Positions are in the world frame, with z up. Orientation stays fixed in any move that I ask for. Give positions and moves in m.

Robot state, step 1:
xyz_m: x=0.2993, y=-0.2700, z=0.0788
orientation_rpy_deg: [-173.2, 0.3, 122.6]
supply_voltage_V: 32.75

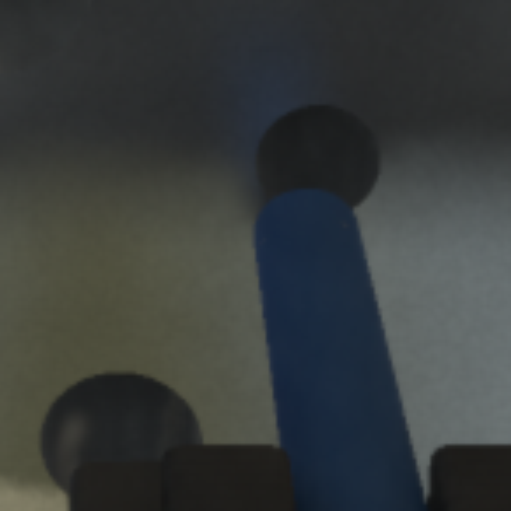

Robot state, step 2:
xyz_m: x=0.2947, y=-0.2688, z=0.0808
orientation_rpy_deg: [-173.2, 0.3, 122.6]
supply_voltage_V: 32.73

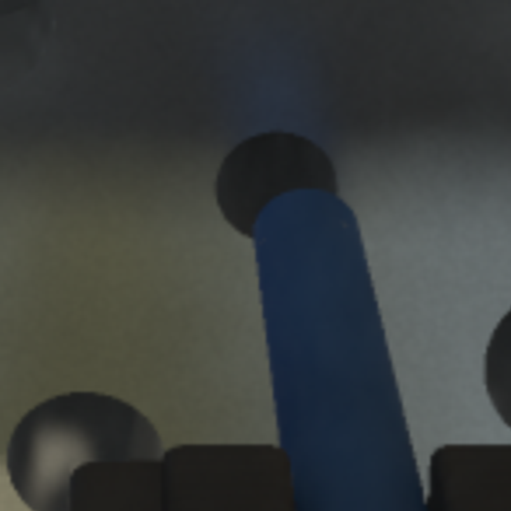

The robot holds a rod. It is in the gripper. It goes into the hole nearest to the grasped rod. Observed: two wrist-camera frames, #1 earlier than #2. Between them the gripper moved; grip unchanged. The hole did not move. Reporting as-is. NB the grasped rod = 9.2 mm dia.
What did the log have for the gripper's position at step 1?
x=0.2993, y=-0.2700, z=0.0788
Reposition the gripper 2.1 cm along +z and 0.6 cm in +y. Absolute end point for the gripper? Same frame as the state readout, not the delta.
x=0.2947, y=-0.2628, z=0.1018
